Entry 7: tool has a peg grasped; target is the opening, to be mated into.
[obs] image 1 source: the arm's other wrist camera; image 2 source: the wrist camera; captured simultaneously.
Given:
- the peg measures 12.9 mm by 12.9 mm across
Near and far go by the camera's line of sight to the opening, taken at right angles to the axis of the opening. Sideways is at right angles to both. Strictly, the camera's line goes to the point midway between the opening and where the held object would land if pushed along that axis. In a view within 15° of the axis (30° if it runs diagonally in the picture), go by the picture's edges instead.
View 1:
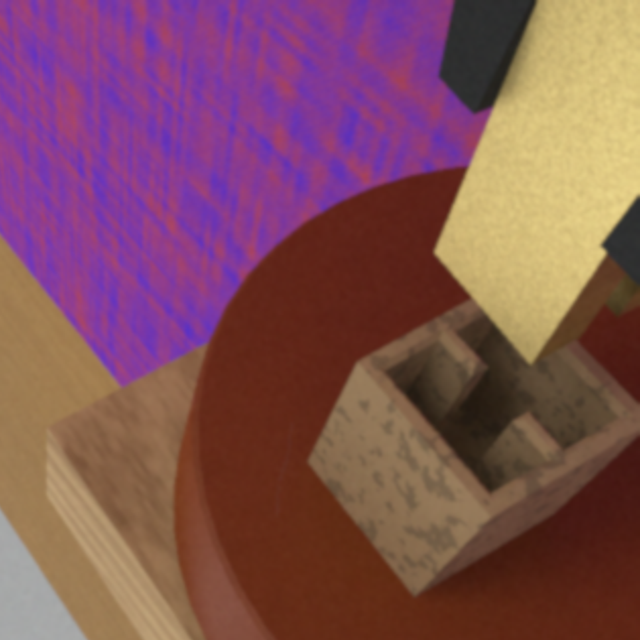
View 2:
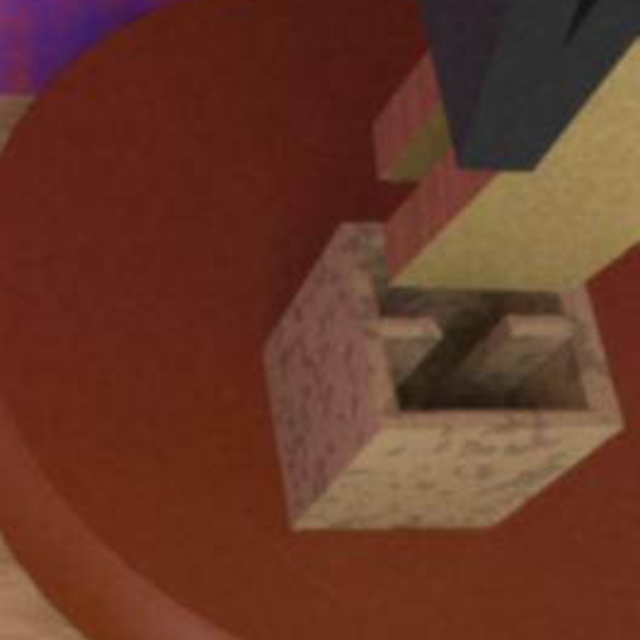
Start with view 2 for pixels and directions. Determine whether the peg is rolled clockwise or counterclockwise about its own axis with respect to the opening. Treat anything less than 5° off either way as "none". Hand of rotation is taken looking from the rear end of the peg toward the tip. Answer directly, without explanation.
none

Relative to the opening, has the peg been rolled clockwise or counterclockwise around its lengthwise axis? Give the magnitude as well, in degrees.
Clockwise, 3°

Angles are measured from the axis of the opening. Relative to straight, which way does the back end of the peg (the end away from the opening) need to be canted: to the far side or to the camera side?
Far side

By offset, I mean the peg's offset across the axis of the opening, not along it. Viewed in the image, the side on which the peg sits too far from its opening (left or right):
Left

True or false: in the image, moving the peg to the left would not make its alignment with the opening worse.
False

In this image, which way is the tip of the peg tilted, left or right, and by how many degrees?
Left, 5 degrees
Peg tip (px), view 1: (546, 271)
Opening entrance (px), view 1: (502, 390)
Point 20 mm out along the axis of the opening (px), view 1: (608, 253)
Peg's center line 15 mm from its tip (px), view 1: (616, 156)
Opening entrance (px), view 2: (478, 321)
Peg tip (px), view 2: (470, 206)
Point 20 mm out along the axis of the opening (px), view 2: (625, 160)
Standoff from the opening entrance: 10.0 mm
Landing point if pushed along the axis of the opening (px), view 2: (411, 281)
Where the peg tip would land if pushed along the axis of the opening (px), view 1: (500, 336)
